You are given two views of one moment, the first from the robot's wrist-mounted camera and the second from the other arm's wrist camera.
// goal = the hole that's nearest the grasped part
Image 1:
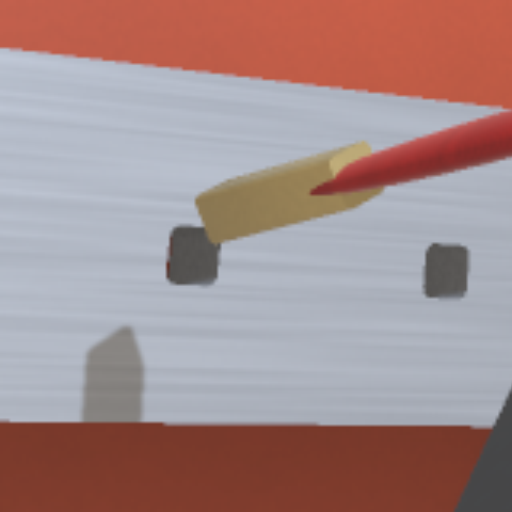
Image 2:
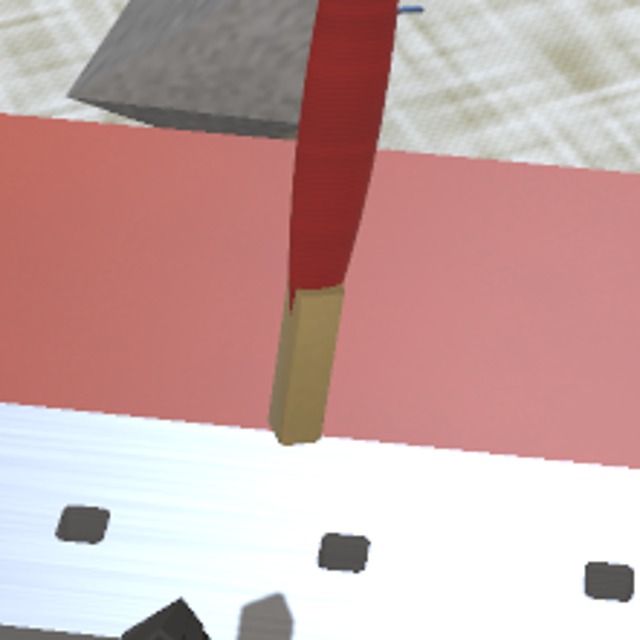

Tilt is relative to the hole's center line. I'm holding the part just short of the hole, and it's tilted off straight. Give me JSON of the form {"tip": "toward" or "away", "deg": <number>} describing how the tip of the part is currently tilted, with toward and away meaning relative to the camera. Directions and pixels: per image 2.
{"tip": "toward", "deg": 7}
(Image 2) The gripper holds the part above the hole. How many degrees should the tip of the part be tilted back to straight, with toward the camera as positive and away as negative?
-7°
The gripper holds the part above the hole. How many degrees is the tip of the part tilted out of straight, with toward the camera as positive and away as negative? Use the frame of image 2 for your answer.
+7°
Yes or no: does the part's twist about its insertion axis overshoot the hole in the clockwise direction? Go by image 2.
No
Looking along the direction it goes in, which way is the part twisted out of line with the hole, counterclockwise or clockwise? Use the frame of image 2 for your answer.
It's twisted 28° counterclockwise out of line.
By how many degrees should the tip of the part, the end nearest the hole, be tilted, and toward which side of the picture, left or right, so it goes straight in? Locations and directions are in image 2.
7° to the right
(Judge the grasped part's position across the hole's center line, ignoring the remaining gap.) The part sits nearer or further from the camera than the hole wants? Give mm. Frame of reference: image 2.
Further, 3.1 mm.
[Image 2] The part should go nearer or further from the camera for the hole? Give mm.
Nearer, 3.1 mm.
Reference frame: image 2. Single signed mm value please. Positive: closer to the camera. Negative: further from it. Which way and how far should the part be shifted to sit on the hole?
3.1
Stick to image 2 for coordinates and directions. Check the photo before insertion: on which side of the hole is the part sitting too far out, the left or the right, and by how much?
The left, 4.2 mm
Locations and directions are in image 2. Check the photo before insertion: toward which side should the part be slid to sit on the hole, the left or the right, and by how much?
The right, 4.2 mm
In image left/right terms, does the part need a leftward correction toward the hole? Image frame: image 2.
No
